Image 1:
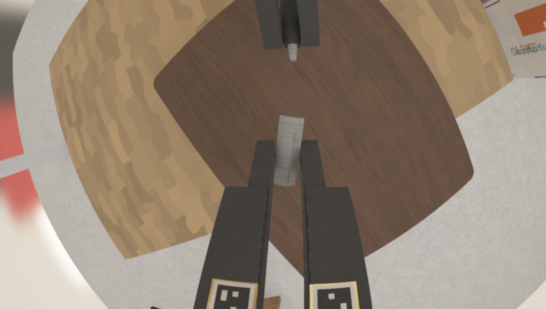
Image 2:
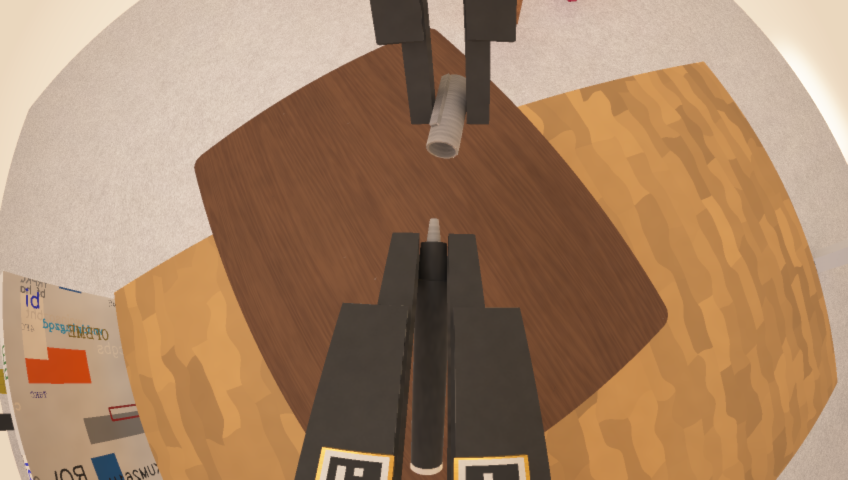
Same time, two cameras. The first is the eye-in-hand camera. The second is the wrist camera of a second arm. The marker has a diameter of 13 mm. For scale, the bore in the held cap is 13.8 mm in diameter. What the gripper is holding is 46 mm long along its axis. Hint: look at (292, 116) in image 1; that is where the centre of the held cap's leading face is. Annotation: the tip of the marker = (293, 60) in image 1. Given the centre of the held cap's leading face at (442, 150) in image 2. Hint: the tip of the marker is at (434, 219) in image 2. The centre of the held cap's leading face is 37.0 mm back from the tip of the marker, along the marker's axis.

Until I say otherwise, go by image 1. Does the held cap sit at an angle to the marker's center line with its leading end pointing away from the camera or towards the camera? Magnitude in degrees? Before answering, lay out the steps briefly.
If it were straight, the held cap would be seen about 84° from end-on
It's seen about 93° from end-on
Its rear end leans 93 - 84 = 9° away from the camera, so its leading end points towards the camera
So: Towards, 9°

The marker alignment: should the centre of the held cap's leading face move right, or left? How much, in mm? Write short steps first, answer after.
Leading end at (292, 116), marker at (293, 60)
Gap along the axis ≈ 37.0 mm
Pushed straight on, it lands at (289, 64)
Its miss has a component of 3.6 px left
Scale that way ≈ 1.49 px/mm
Offset = 3.6 / 1.49 = 2.4 mm
So: Right, 2.4 mm

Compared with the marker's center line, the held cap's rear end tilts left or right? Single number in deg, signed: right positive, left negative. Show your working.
Leading end at (292, 116)
30 mm back along its center line: (286, 160)
If it were straight, that would be at (293, 161)
The difference has a component of 7.2 px left
At about 1.47 px/mm, that's 7.2 / 1.47 = 4.9 mm
Its rear end leans asin(4.9 / 30) = 9° that way, so its leading end points right
So: -9

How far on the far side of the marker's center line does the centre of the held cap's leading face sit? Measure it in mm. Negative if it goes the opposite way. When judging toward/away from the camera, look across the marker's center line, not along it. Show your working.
Image 1: leading end at (292, 116), marker at (293, 60)
Image 2: leading end at (442, 150), marker at (434, 219)
Let g be the gap along the axis, d the offset away from image 1's camera, and s the offset to the right in image 1
s ≈ -2.4 mm
In image 1 it looks 37.4 mm out along the axis: 0.93 g + 0.36 d = 37.4
In image 2 it looks 34.8 mm out along the axis: 0.98 g - 0.19 d - 0.02 s = 34.8
Solving: g = 37.0 mm, d = 8.2 mm
So: 8.2
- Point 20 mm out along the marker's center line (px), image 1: (294, 89)
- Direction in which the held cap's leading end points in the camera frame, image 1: [0.12, -0.96, -0.24]
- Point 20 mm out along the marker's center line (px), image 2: (435, 177)
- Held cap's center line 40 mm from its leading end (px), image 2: (455, 91)
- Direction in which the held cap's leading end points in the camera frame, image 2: [-0.21, 0.94, -0.26]
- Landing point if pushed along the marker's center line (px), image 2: (440, 222)

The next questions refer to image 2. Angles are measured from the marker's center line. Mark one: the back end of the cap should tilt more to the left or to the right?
left

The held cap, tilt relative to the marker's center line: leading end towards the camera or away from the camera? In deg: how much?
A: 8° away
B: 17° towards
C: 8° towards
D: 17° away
C

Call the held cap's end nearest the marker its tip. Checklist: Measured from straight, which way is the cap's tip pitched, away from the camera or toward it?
The tip is pitched 8° toward the camera.
